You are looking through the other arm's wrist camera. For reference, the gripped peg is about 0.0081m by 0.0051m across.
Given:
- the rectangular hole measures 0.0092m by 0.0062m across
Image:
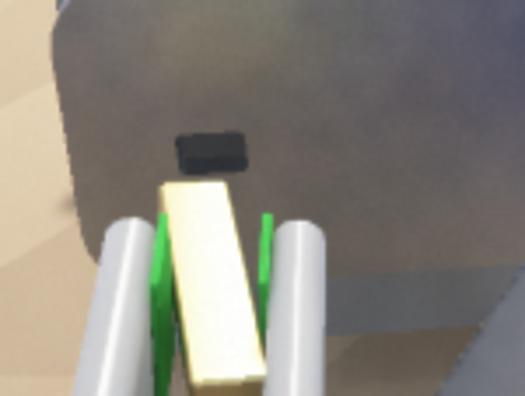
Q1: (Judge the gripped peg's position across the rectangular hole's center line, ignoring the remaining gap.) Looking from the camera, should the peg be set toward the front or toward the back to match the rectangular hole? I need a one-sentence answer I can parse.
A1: It should be set toward the back.

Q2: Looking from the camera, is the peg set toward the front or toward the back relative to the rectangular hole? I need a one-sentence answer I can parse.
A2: It is set toward the front.

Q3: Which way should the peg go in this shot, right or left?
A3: It should go right.

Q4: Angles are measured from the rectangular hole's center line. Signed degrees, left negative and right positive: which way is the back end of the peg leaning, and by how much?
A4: +8.3°

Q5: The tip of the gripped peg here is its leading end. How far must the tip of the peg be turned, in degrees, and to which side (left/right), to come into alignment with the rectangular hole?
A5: 8.3 degrees, right
